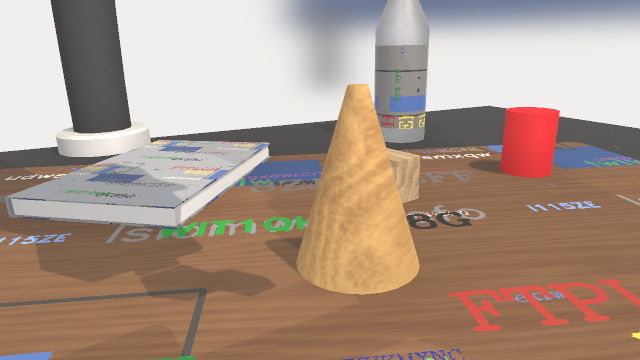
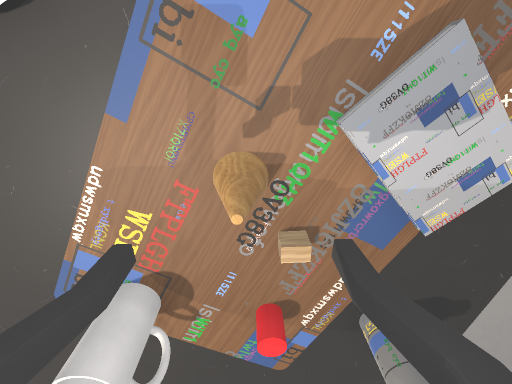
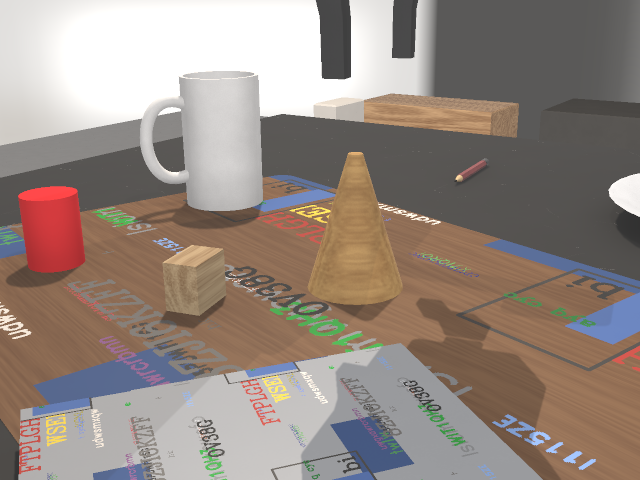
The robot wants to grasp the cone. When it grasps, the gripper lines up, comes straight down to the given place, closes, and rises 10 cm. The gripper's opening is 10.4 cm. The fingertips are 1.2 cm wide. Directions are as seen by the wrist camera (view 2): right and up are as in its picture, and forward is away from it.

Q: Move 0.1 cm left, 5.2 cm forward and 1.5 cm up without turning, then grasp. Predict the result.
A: It's held firmly, and lifts cleanly.
